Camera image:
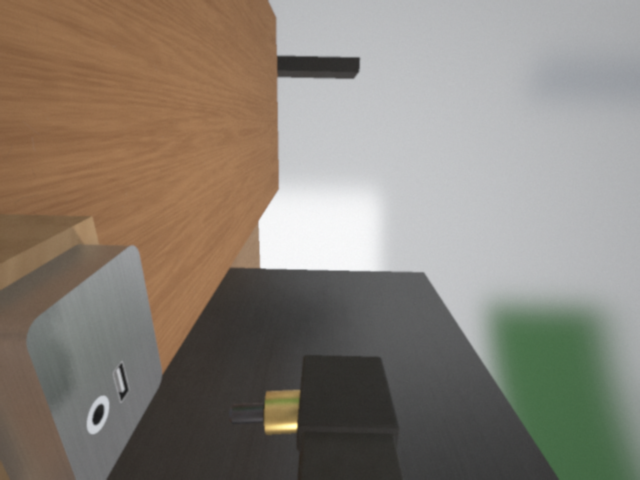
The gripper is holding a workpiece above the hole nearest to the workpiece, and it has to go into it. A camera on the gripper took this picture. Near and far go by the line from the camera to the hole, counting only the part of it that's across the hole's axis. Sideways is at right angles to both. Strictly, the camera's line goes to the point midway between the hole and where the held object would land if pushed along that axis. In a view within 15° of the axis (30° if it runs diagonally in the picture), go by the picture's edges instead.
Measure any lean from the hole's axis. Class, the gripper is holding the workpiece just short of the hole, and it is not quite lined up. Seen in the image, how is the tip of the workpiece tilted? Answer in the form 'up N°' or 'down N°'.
down 4°
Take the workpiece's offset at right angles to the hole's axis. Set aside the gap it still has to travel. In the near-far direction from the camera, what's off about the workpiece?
It's too far from the camera.
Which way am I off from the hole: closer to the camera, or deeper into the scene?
Deeper into the scene.
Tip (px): (230, 414)
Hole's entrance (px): (98, 414)
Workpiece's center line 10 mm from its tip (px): (263, 412)
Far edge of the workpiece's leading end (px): (231, 414)
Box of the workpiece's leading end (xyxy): [229, 407, 231, 421]
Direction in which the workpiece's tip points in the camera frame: [-1.00, 0.02, -0.05]
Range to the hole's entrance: 13.6 cm
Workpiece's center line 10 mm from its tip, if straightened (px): (263, 414)
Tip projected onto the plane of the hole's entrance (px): (101, 410)
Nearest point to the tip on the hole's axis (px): (229, 417)
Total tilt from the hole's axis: 4 degrees
